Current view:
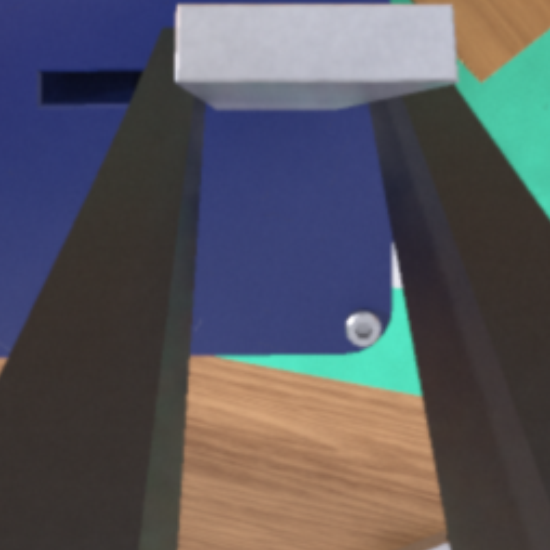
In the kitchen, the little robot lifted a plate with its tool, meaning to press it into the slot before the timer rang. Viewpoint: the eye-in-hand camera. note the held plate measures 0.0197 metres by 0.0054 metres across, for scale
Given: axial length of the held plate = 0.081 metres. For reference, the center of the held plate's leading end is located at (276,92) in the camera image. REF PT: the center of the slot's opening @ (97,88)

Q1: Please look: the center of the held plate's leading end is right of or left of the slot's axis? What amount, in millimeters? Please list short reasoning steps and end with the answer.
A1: Tip at (276,92), slot at (97,88)
Gap along the axis ≈ 6.2 mm
Pushed straight in, it lands at (275,81)
Its miss has a component of 168.9 px right
Scale that way ≈ 5.72 px/mm
Offset = 168.9 / 5.72 = 29.5 mm
So: 29.5 mm right
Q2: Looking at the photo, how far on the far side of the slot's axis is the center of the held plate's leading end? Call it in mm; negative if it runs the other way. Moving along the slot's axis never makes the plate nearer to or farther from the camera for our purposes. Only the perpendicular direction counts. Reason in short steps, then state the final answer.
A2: Tip at (276,92), slot at (97,88)
Gap along the axis ≈ 6.2 mm
Pushed straight in, it lands at (275,81)
Its miss has a component of 54.4 px closer to the camera
Scale that way ≈ 5.65 px/mm
Offset = 54.4 / 5.65 = 9.6 mm
So: -9.6
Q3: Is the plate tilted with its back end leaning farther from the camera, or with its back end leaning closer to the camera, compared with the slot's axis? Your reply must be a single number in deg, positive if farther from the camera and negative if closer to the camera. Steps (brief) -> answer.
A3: Tip at (276,92)
50 mm back along its center line: (292,72)
If it were straight, that would be at (289,242)
The difference has a component of 154.5 px closer to the camera
At about 9.33 px/mm, that's 154.5 / 9.33 = 16.6 mm
Its back end leans asin(16.6 / 50) = 19° that way, so its tip points farther from the camera
So: -19
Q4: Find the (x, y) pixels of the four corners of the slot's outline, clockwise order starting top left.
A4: (39,72), (155,71), (155,104), (40,106)
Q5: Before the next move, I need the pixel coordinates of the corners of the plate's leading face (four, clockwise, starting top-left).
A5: (217,75), (334,75), (335,109), (216,109)
